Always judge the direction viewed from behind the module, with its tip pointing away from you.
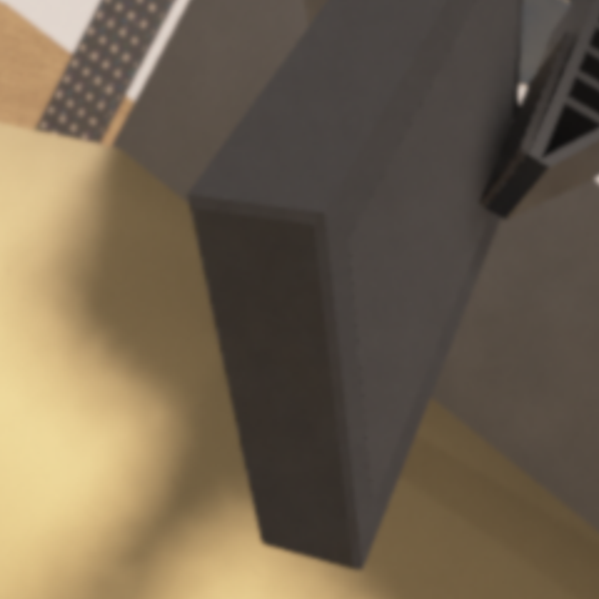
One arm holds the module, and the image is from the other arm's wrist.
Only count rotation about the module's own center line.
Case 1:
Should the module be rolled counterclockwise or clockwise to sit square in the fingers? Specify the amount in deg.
29 deg counterclockwise

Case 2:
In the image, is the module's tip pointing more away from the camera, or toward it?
Toward

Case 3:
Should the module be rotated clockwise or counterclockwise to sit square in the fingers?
Counterclockwise
